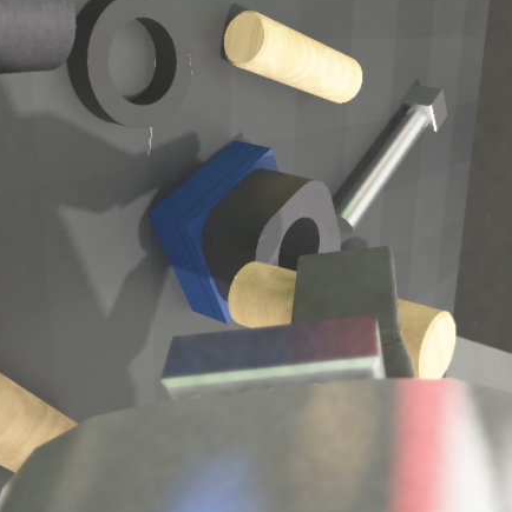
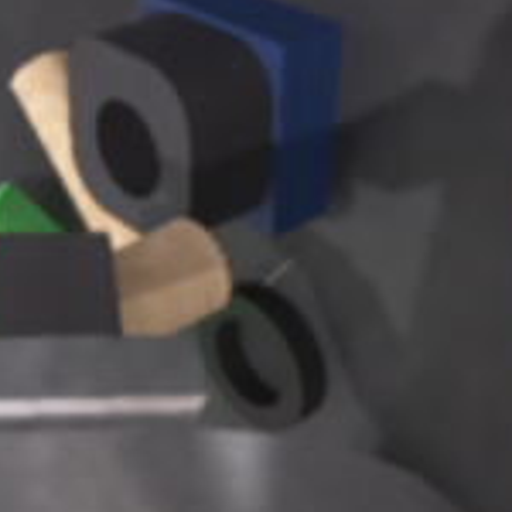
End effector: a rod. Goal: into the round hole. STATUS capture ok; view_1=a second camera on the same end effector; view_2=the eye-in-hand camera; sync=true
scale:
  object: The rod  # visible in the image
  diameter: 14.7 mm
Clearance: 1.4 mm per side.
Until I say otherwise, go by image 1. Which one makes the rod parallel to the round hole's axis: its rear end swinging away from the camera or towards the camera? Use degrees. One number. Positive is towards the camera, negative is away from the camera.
-1
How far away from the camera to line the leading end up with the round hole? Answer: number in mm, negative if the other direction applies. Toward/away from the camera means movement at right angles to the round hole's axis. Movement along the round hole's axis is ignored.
21
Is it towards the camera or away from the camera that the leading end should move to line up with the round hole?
Away
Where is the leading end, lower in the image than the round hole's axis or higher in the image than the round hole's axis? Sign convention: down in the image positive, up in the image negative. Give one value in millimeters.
13
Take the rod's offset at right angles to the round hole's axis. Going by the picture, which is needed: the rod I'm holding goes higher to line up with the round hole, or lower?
higher
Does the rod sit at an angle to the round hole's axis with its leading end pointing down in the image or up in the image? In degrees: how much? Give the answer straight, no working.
2 degrees down
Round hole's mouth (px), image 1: [299, 250]
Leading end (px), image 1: [248, 292]
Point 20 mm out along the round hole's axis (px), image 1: [365, 269]
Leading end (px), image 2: [200, 262]
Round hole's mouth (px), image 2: [126, 149]
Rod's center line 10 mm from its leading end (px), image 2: [148, 288]
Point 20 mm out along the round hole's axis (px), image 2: [24, 188]
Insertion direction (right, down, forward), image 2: [0.82, -0.33, 0.47]
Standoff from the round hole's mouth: 4 mm
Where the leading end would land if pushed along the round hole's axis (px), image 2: [222, 252]
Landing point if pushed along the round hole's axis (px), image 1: [233, 287]
